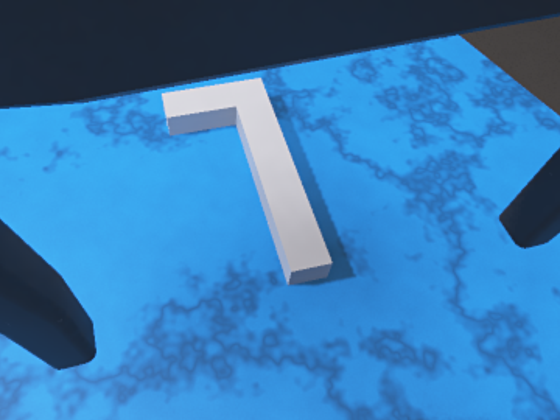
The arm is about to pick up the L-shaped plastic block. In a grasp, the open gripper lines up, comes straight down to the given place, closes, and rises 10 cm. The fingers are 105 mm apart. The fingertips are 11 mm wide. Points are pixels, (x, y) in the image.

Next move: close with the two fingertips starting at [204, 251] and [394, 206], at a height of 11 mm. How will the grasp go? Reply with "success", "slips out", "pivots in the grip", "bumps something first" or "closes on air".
success
